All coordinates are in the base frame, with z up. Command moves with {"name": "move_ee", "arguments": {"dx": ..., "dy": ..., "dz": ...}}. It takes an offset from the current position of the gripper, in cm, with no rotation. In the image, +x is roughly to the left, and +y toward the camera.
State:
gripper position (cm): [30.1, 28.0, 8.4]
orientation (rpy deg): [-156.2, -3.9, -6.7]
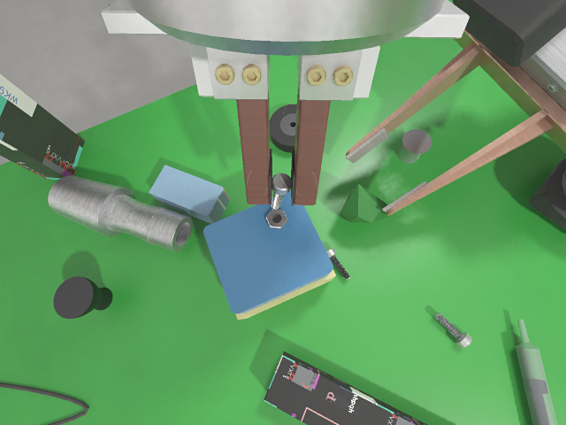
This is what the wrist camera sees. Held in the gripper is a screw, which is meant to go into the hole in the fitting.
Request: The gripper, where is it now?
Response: [30.1, 28.0, 8.4]
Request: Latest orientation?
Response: [-156.2, -3.9, -6.7]
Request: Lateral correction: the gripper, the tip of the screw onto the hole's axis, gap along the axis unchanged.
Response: {"name": "move_ee", "arguments": {"dx": 0.1, "dy": 0.2, "dz": 0.0}}
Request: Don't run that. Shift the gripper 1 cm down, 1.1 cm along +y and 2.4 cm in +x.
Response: {"name": "move_ee", "arguments": {"dx": 2.4, "dy": 1.1, "dz": -1.0}}
